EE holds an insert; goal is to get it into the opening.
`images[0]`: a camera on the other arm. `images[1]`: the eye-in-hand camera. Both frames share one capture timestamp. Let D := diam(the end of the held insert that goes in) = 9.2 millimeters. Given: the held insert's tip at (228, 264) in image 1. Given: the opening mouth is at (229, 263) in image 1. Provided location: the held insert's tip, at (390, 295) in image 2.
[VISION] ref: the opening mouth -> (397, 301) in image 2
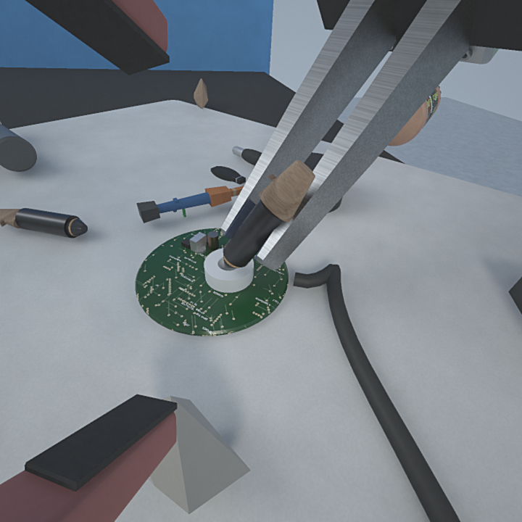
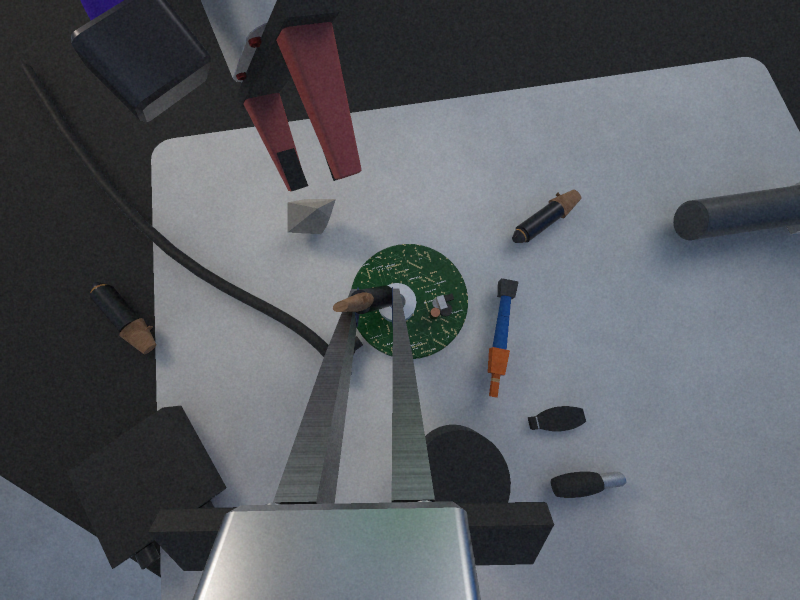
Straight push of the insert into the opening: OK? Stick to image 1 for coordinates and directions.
No. Tilt the insert's rear end 28 degrees left and 9 degrees to the far side, pivoting on its lower end. Move the insert 5 mm to the far side. Then push it straight in.
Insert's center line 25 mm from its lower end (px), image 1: (259, 226)
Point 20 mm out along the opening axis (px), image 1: (227, 226)
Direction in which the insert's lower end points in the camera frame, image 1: [-0.53, 0.58, 0.62]
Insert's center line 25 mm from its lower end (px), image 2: (370, 299)
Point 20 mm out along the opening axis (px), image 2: (397, 293)
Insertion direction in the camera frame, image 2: [-0.02, 0.23, 0.97]
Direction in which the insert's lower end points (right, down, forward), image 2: [0.37, -0.10, 0.92]
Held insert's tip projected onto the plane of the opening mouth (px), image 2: (390, 296)
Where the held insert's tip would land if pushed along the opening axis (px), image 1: (229, 270)

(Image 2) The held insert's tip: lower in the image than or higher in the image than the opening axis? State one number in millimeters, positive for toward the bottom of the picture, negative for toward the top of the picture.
-3

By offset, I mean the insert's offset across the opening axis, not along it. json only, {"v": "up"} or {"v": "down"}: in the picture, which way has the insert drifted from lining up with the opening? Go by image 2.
{"v": "up"}
